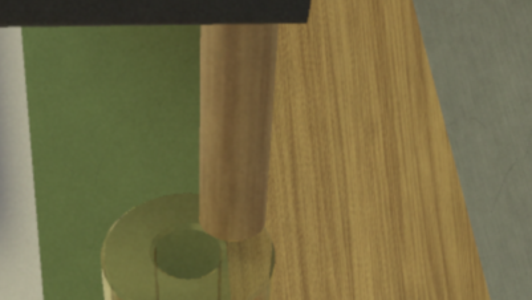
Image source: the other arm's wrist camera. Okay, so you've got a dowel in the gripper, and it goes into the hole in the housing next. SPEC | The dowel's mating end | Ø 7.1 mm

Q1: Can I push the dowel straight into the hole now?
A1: Not yet. Tilt the dowel's tail end 6° toward the viewer, pivoting on its tip. Shift the dowel 4.7 mm to the left and 2.5 mm toward the viewer. Then slide it straight in.
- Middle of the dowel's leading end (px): (232, 223)
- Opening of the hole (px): (188, 250)
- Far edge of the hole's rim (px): (189, 225)
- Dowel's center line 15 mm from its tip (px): (236, 103)
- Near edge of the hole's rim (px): (186, 276)
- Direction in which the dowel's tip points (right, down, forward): [0.00, 0.81, 0.58]
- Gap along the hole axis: 1.6 mm
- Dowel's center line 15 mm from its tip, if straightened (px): (237, 112)
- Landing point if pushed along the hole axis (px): (231, 234)
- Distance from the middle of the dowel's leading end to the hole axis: 5.3 mm
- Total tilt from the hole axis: 6°
